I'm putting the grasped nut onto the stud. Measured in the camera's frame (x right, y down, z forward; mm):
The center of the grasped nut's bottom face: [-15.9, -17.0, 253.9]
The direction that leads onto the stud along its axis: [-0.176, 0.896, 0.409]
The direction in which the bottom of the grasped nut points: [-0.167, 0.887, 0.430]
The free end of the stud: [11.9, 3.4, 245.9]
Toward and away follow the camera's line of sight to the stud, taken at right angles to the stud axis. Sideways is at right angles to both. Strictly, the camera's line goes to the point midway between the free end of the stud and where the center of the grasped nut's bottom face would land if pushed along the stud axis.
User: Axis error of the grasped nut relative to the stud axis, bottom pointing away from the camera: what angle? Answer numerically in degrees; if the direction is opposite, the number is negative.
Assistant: 1
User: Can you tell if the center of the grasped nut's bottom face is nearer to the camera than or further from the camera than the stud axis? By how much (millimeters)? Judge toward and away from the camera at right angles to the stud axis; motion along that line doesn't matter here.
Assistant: 13.7 mm further
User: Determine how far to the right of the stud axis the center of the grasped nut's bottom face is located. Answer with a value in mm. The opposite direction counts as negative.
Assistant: -31.1
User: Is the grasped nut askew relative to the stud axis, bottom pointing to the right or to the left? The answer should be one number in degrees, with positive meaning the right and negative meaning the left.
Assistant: 0
